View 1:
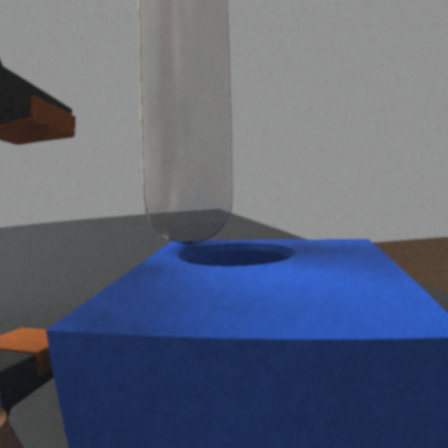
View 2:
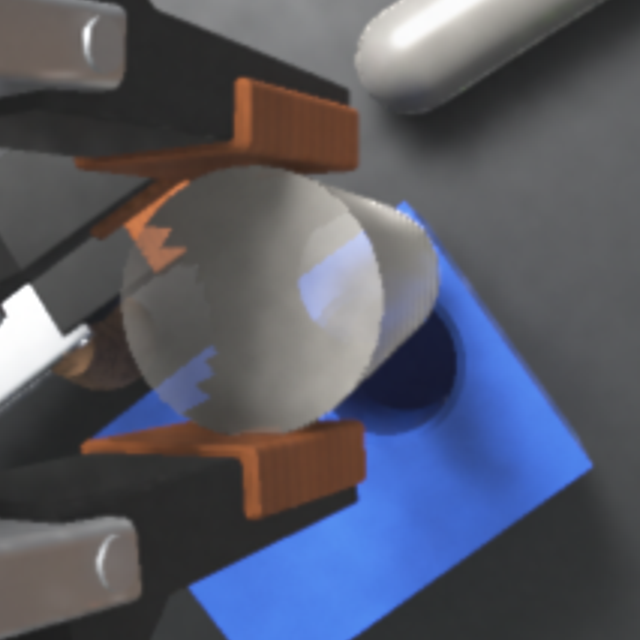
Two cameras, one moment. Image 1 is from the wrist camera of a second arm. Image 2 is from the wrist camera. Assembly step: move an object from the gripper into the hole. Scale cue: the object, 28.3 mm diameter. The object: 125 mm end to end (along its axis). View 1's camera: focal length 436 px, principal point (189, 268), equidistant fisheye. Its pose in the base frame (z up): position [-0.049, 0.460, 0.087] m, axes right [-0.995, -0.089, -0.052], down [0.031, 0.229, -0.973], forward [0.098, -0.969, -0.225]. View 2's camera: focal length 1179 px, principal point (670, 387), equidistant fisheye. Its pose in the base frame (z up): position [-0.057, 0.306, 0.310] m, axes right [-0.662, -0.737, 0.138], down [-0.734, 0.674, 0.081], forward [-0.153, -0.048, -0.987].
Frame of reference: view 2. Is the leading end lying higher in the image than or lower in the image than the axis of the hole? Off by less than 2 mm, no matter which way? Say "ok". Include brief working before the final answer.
Leading end at (376, 274), hole at (384, 364)
Gap along the axis ≈ 1.7 mm
Pushed straight in, it lands at (377, 274)
Its miss has a component of 90.0 px up in the image
Scale that way ≈ 4.77 px/mm
Offset = 90.0 / 4.77 = 18.9 mm
So: higher
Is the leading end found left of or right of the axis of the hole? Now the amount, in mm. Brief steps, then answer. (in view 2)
Leading end at (376, 274), hole at (384, 364)
Gap along the axis ≈ 1.7 mm
Pushed straight in, it lands at (377, 274)
Its miss has a component of 5.9 px left
Scale that way ≈ 4.7 px/mm
Offset = 5.9 / 4.7 = 1.3 mm
So: left, 1.3 mm
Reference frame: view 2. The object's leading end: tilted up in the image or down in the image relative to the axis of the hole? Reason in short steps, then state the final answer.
Leading end at (376, 274)
50 mm back along its center line: (344, 281)
If it were straight, that would be at (343, 269)
The difference has a component of 11.2 px down in the image
At about 6.02 px/mm, that's 11.2 / 6.02 = 1.9 mm
Its tail end leans asin(1.9 / 50) = 2° that way, so its leading end points up in the image
So: up
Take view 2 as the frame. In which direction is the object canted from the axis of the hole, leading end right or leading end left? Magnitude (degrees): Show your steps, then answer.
Leading end at (376, 274)
50 mm back along its center line: (344, 281)
If it were straight, that would be at (343, 269)
The difference has a component of 0.8 px right
At about 5.89 px/mm, that's 0.8 / 5.89 = 0.1 mm
Its tail end leans asin(0.1 / 50) = 0° that way
So: 0 degrees
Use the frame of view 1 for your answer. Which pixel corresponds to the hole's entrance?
(236, 253)
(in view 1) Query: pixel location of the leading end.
(189, 242)
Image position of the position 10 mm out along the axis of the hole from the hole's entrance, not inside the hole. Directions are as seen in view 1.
(235, 219)
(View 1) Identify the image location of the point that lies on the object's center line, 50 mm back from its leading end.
(185, 85)
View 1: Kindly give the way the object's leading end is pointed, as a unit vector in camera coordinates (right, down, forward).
[0.03, 0.97, 0.25]
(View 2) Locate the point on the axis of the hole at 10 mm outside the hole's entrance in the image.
(379, 367)
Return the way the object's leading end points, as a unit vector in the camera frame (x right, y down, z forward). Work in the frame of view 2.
[-0.14, -0.12, 0.98]
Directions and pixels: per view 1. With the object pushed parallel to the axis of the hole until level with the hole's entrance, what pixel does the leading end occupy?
(189, 247)
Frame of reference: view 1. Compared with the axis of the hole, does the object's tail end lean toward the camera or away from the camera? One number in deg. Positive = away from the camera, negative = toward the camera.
-1
